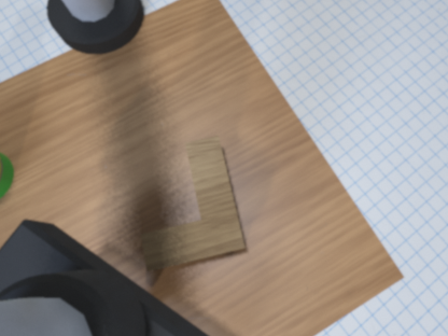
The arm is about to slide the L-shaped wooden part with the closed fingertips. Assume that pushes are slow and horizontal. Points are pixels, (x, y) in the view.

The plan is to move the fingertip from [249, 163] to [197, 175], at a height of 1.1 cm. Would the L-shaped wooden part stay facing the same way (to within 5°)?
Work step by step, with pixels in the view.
In the view, it goes mostly left.
The center of mass is at [202, 212].
The push's line passes above the center of mass.
Pushing left, above the center of mass, turns it counterclockwise.
Answer: No.
